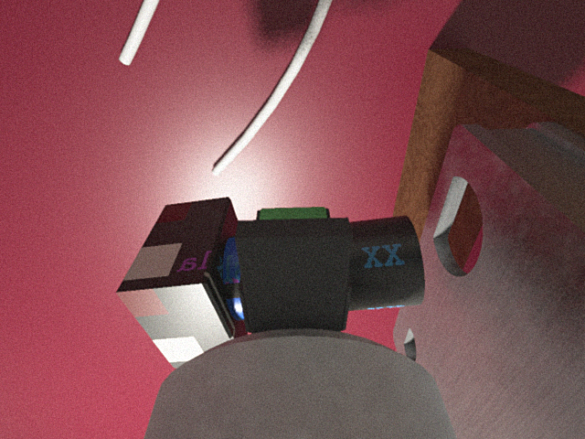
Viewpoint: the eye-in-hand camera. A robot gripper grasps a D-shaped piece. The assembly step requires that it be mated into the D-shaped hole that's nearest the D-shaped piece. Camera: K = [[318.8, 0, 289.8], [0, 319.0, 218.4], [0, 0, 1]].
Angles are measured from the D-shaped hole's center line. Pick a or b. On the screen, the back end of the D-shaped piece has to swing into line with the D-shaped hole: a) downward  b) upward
b

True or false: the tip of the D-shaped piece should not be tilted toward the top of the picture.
True

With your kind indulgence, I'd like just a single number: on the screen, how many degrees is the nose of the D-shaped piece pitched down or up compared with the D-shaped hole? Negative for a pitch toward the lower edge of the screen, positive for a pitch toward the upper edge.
+5°

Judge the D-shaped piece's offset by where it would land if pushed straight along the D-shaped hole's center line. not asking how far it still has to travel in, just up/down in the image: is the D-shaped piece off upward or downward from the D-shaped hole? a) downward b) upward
a

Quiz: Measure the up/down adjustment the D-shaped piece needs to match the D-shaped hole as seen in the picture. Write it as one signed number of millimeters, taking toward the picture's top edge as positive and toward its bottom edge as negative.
+11.2 mm

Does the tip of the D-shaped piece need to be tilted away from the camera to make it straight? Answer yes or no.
yes

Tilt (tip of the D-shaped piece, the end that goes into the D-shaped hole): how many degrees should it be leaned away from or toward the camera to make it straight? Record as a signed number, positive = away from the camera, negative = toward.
7°

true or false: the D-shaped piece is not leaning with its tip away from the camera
true

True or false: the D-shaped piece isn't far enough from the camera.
False

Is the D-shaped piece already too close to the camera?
No
